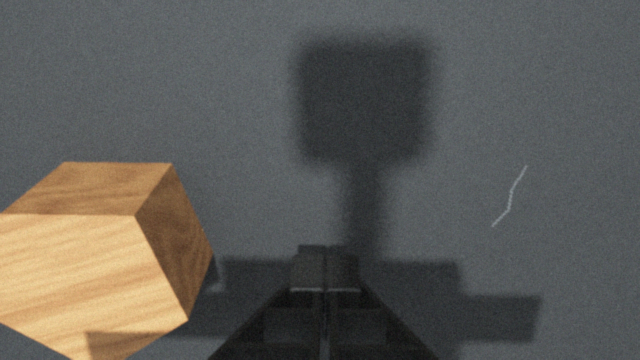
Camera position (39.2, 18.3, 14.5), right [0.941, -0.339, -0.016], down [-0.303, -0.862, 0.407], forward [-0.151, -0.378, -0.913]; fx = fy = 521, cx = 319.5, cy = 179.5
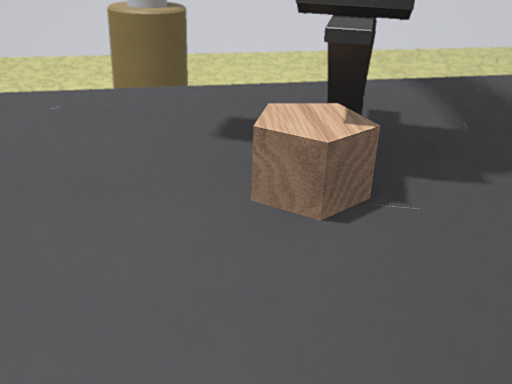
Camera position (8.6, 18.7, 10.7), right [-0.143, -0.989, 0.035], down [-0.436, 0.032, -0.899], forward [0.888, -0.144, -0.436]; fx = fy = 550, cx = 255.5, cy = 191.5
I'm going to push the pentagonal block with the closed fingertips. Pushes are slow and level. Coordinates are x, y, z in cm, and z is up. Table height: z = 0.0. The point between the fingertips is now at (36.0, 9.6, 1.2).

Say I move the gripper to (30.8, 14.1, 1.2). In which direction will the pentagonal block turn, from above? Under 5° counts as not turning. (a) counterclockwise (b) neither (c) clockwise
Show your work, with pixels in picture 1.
The push goes from (325, 279) to (103, 204).
In picture 1, it goes mostly left.
The center of mass is at (108, 256). Projected to the push's height, it's at (115, 246).
The push's line passes above the center of mass.
Pushing left, above the center of mass, turns it counterclockwise.
Answer: a
